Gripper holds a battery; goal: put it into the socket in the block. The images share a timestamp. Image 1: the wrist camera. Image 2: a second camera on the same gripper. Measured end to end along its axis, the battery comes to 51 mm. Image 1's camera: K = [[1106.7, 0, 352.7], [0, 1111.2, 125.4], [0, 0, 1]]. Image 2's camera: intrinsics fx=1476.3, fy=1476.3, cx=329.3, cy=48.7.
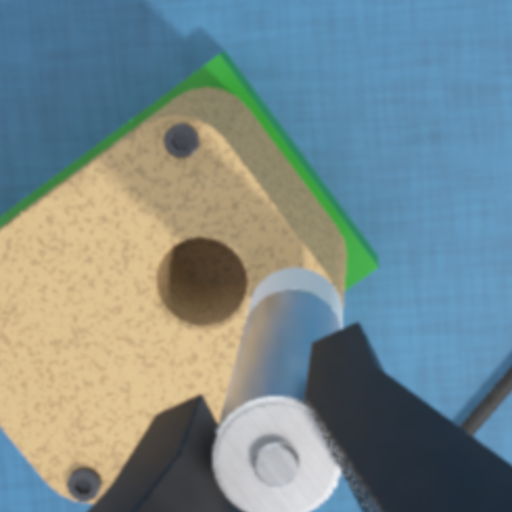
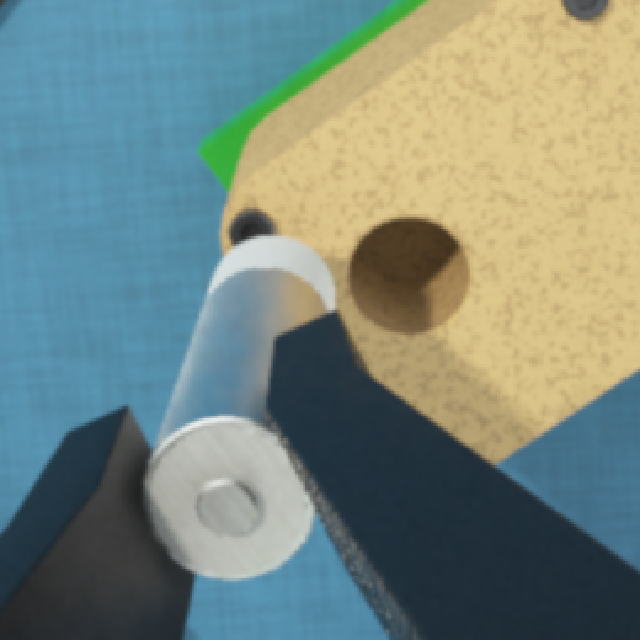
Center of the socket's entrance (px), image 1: [201, 282]
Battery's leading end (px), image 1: [295, 312]
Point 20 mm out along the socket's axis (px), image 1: [180, 325]
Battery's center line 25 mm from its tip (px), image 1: [287, 373]
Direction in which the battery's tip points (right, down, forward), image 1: [-0.01, -0.16, 0.99]
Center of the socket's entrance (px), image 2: [409, 277]
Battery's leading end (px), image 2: [273, 294]
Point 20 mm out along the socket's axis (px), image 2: [416, 336]
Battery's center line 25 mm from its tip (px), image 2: [254, 380]
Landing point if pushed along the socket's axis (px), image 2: [277, 266]
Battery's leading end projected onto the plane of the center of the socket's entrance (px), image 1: [299, 291]
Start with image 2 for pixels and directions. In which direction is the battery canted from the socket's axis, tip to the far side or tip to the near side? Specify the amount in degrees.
1 deg to the near side
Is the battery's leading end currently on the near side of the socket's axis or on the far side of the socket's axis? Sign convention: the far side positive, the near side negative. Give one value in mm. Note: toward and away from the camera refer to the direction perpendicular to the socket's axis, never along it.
-1.2
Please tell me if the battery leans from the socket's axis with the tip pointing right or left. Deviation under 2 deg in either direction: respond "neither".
neither
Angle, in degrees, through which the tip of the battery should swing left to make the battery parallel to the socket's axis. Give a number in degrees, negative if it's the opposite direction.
1
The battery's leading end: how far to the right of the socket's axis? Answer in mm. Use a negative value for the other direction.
-16.0
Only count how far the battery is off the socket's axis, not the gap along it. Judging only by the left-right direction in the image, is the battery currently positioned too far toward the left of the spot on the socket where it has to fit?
Yes
